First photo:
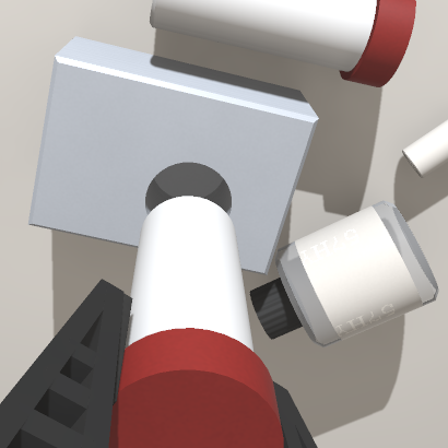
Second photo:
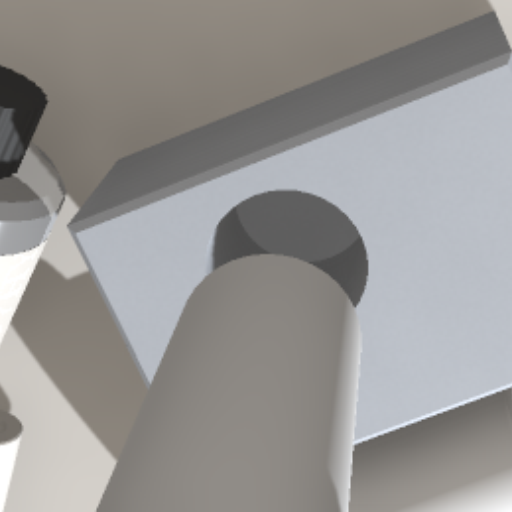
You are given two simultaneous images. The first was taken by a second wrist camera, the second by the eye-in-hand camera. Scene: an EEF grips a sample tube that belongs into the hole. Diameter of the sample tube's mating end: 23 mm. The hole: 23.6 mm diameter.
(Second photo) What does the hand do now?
It's lined up and straight, so push it straight in.
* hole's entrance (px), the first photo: (188, 202)
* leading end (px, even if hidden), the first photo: (188, 238)
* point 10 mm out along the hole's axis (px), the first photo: (188, 218)
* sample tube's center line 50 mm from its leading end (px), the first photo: (187, 377)
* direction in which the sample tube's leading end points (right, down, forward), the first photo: [0.00, -0.38, 0.92]
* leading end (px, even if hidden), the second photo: (270, 336)
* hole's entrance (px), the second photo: (286, 266)
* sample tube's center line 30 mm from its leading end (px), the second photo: (235, 476)
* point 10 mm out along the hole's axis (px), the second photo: (279, 297)
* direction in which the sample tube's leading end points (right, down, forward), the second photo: [0.00, -0.21, 0.98]
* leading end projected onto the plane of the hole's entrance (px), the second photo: (287, 267)
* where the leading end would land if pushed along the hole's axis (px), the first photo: (188, 202)
